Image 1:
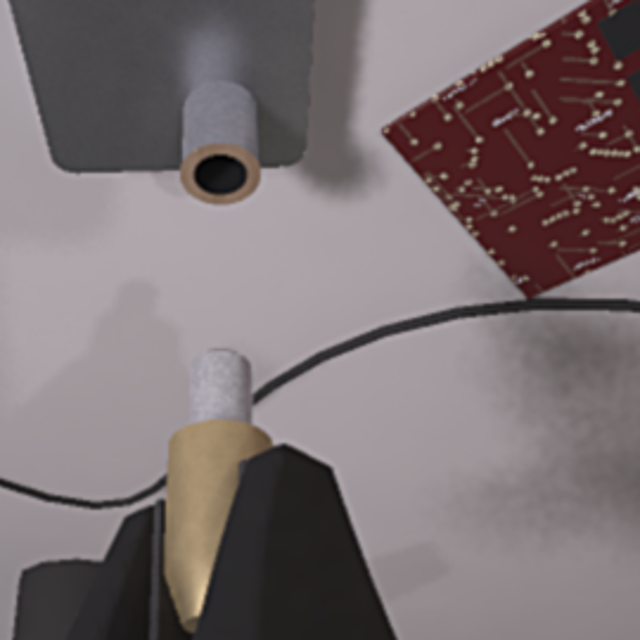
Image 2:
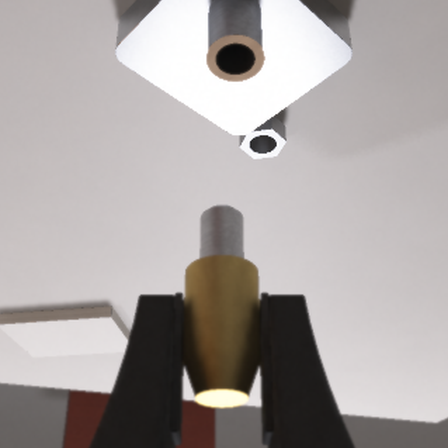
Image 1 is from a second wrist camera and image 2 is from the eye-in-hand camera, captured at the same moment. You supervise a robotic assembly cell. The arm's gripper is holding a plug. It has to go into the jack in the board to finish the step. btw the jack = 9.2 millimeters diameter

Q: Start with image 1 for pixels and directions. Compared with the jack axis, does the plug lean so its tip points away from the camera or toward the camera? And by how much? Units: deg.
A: 0°

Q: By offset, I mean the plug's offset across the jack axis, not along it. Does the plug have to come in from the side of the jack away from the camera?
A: No

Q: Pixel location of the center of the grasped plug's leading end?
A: (220, 360)

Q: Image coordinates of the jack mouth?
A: (220, 175)

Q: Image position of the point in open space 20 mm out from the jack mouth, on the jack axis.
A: (220, 268)

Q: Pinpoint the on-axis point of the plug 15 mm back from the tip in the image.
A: (220, 453)

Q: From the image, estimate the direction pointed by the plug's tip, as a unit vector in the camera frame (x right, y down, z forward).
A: [0.00, -0.89, 0.46]

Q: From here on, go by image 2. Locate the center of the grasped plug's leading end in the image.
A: (221, 213)

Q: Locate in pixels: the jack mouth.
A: (235, 59)

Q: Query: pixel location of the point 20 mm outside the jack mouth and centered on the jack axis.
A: (236, 126)

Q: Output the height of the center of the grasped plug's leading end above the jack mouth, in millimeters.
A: 40 mm

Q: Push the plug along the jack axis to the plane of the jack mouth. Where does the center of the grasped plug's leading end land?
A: (221, 69)

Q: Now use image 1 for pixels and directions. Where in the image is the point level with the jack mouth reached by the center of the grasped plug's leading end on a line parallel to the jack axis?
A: (221, 155)
